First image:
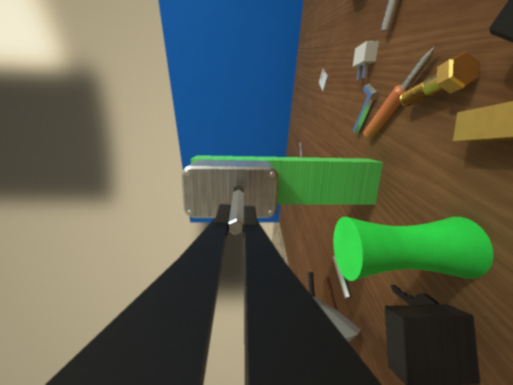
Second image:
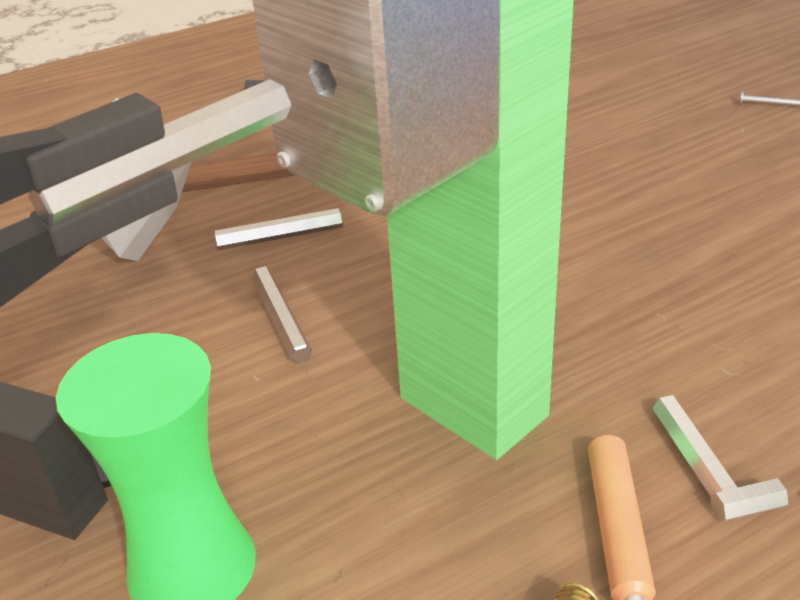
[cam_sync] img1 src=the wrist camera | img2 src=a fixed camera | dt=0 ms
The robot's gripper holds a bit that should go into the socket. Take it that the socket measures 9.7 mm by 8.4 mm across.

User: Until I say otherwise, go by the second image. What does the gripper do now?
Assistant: Roll the bit 3.9° anticlockwise, as seen from its back end. Then guide it straight in.
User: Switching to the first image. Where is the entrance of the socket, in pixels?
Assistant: (238, 190)
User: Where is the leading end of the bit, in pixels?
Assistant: (238, 195)
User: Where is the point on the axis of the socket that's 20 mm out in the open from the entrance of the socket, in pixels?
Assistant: (238, 197)
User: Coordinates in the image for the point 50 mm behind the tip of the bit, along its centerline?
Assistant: (236, 221)
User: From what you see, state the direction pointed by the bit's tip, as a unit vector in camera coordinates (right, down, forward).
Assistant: [-0.06, -0.28, 0.96]
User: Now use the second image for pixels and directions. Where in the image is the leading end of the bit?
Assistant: (279, 98)
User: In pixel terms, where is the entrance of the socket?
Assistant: (322, 79)
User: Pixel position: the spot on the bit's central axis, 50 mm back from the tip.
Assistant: (76, 188)
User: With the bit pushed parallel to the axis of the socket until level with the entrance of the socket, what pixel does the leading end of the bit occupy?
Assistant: (322, 78)
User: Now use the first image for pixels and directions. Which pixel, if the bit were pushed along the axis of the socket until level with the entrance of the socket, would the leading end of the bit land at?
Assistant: (238, 190)
